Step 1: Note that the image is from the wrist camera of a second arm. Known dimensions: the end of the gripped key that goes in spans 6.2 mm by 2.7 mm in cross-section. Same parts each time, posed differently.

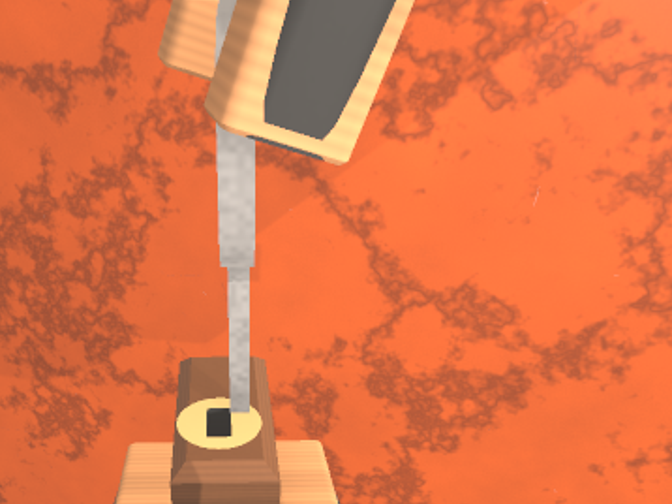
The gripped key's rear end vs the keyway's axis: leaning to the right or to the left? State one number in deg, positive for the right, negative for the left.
0.0
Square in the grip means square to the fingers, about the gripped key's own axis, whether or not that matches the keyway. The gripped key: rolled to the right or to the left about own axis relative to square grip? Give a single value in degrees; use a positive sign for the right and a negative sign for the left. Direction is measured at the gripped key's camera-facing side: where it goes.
-13.2
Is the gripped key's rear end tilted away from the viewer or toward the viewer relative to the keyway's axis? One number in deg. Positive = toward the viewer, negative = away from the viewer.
4.4
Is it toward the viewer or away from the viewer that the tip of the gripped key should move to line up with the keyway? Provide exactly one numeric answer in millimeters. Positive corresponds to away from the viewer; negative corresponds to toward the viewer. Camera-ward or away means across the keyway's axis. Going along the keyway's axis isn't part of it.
-3
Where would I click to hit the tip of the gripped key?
[239, 408]

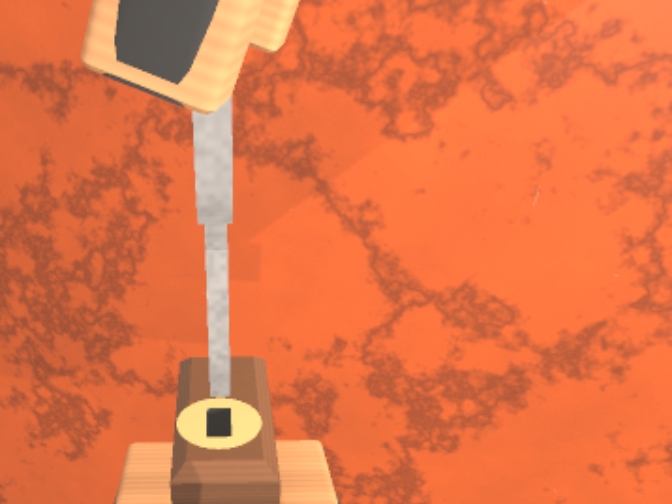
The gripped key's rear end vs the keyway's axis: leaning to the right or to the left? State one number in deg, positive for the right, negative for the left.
-0.1
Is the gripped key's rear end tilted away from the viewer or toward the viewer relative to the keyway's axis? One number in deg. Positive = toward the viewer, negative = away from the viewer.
0.0
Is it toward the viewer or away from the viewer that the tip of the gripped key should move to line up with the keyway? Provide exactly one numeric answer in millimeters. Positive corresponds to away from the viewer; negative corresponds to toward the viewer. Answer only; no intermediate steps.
0
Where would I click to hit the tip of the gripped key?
[220, 392]

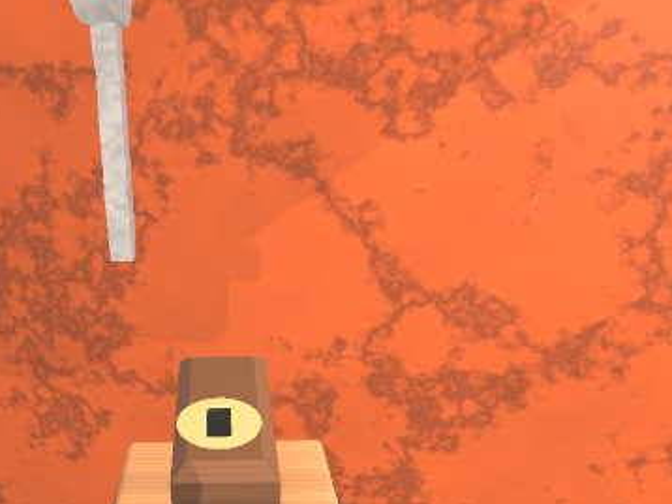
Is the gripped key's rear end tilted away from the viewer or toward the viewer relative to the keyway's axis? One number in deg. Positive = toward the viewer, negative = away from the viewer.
-8.8
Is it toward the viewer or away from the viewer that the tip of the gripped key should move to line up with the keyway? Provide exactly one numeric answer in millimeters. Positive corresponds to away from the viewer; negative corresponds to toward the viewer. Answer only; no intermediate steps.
-1
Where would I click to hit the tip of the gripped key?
[123, 259]
